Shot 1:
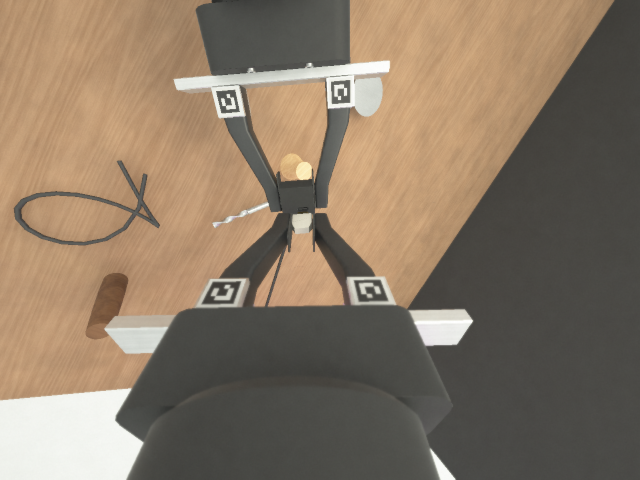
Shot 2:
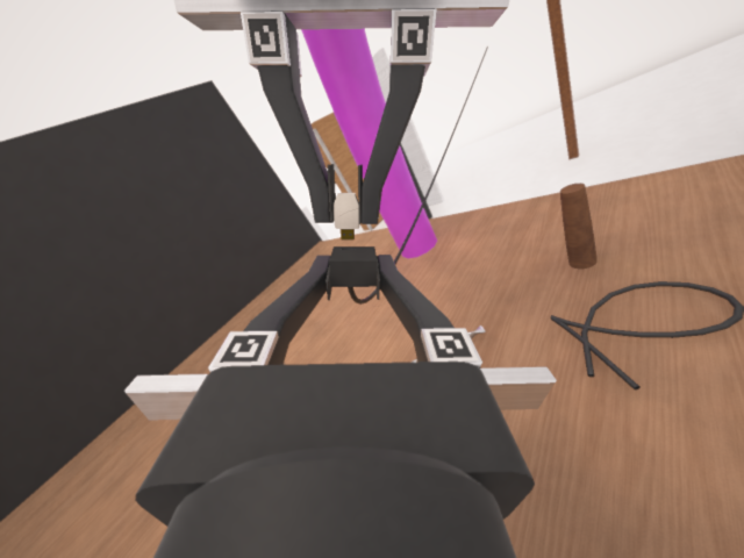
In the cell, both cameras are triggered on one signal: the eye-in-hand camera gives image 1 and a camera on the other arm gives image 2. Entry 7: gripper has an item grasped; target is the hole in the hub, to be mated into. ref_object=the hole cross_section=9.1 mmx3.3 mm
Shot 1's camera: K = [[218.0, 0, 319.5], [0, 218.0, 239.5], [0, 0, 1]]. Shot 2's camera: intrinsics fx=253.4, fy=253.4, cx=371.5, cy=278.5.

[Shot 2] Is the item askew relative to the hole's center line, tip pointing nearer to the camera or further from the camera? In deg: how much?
0°

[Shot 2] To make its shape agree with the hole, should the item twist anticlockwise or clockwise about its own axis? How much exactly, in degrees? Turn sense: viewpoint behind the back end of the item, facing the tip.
0°

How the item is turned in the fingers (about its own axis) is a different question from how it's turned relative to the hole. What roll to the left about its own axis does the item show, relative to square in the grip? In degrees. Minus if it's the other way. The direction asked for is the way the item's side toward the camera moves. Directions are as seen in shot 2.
-5

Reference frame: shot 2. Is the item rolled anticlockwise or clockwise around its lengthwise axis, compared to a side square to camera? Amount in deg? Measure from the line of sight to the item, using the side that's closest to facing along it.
Hard to tell from this view: somewhere between 19° clockwise and 20° anticlockwise. A closer look or another angle would help.

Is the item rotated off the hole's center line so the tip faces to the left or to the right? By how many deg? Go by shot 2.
0°

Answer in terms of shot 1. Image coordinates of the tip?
x=302, y=213

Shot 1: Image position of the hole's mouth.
x=302, y=209

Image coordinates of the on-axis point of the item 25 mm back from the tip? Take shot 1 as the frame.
x=301, y=230

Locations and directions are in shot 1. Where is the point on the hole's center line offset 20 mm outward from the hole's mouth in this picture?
x=302, y=221

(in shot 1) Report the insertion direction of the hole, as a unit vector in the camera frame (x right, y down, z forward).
[-0.04, -0.56, 0.83]

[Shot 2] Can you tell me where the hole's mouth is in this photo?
x=348, y=249

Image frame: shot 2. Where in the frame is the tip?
x=347, y=239

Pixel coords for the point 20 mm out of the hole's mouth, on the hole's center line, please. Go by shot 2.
x=346, y=214

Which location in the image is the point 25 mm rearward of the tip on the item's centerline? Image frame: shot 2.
x=346, y=194

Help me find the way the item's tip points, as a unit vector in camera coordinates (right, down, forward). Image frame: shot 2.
[-0.01, 0.90, 0.43]

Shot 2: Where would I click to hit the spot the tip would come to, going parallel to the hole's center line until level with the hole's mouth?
x=348, y=248

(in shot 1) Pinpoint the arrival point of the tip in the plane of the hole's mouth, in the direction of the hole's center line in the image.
x=302, y=209

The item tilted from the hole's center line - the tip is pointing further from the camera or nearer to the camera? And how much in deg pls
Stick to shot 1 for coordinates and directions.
0°

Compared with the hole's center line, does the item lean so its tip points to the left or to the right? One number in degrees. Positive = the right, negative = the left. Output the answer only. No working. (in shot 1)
0
